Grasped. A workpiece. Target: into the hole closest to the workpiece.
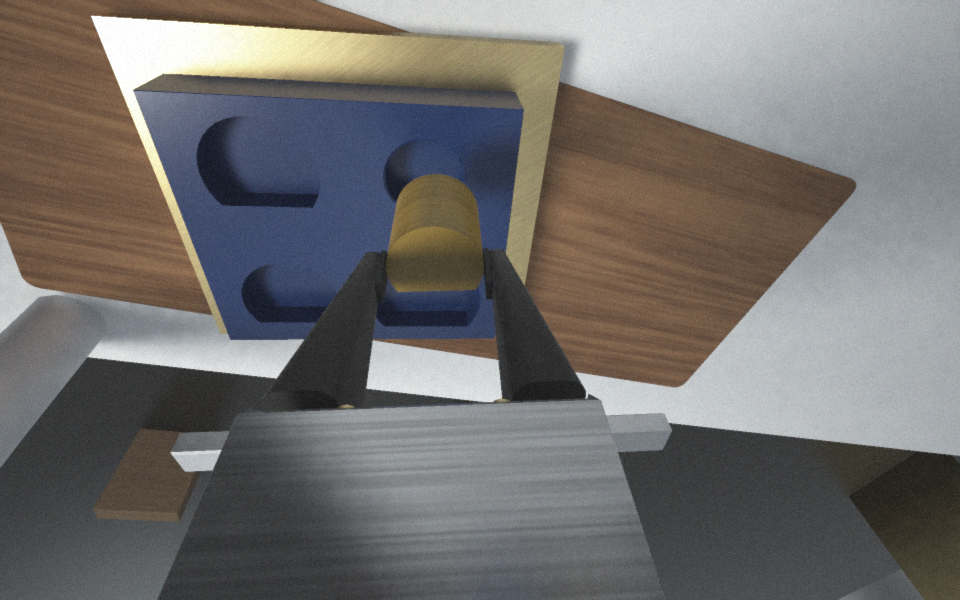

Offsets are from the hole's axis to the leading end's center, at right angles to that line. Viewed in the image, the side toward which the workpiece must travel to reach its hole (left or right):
Left
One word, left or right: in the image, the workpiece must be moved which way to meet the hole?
left
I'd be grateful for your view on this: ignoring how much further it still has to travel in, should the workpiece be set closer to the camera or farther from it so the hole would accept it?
farther
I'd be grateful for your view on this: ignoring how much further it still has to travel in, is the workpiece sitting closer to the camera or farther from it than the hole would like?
closer
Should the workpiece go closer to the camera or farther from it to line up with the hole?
Farther
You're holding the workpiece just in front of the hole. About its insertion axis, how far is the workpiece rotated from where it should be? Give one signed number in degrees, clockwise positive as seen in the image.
-4°
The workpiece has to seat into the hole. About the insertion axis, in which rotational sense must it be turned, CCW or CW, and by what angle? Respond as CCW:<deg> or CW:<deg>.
CW:4
